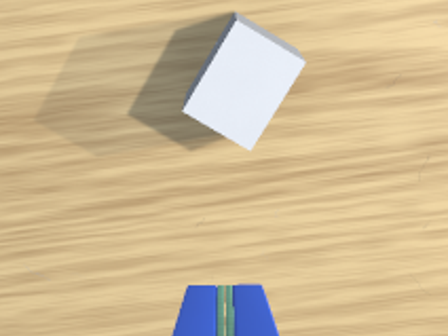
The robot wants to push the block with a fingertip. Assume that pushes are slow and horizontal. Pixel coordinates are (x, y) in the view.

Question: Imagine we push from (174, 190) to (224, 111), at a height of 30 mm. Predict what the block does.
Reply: It slides along with almost no turn.
